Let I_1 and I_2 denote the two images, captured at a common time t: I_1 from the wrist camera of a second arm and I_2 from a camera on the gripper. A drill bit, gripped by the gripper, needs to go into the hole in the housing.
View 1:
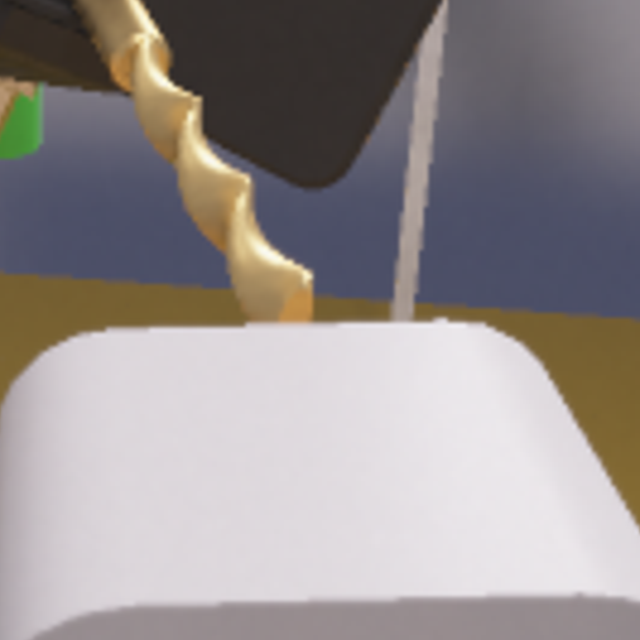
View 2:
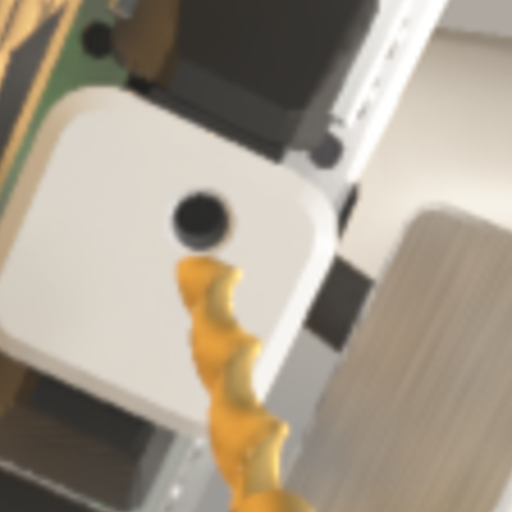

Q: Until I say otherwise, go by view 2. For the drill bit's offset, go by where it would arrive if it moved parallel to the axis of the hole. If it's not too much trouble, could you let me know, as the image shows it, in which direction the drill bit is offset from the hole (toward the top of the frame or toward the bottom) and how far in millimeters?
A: Toward the bottom of the frame, 1.5 mm

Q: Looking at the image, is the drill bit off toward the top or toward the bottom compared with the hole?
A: It's off toward the bottom of the image.

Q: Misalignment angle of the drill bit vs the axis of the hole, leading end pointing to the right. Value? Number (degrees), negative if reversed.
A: -4.7

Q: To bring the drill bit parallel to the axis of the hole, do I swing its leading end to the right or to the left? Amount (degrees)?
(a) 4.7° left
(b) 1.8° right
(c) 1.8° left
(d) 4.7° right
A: d

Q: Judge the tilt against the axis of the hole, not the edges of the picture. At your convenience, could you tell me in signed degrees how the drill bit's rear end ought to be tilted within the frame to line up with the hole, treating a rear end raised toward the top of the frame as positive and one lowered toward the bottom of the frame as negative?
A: +16.1°
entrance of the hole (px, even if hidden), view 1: [380, 539]
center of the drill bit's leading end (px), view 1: [293, 322]
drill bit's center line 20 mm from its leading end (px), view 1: [205, 171]
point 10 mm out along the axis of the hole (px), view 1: [351, 449]
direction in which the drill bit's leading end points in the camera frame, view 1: [0.24, 0.65, -0.72]
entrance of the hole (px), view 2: [200, 222]
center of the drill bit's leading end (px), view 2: [207, 270]
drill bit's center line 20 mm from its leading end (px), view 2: [236, 386]
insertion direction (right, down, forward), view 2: [0.02, -0.30, 0.95]
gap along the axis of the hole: 26.3 mm
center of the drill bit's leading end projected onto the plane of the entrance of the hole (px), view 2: [201, 239]
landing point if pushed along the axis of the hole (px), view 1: [356, 527]

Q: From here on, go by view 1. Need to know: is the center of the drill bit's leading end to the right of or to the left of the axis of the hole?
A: left
